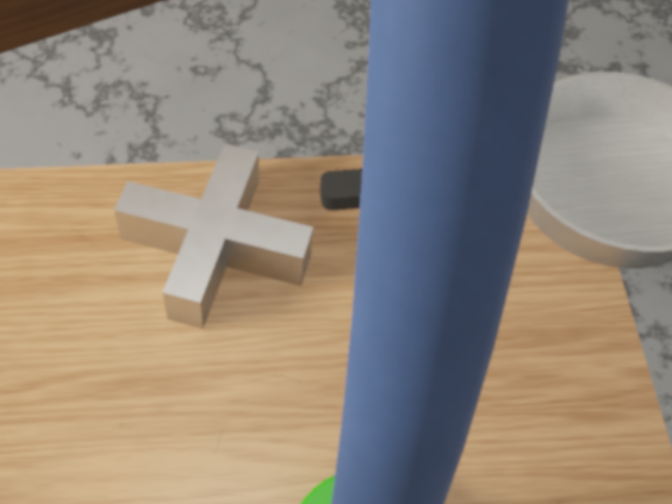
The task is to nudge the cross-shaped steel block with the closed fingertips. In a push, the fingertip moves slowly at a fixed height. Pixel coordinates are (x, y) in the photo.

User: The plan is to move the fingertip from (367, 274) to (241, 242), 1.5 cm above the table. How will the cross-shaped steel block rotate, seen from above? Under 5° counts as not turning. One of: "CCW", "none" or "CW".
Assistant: none

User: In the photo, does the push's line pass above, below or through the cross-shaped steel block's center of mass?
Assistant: Through it

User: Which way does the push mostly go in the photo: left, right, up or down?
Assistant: left
